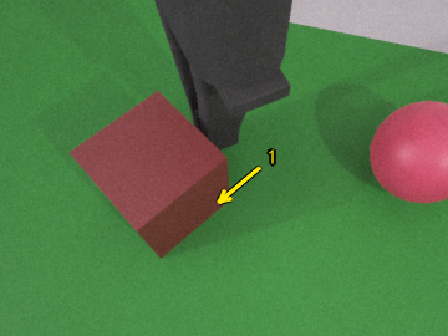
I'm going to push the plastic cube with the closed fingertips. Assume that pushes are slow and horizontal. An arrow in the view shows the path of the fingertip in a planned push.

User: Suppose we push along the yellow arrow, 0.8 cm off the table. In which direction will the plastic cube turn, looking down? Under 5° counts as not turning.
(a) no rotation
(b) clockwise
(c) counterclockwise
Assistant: b
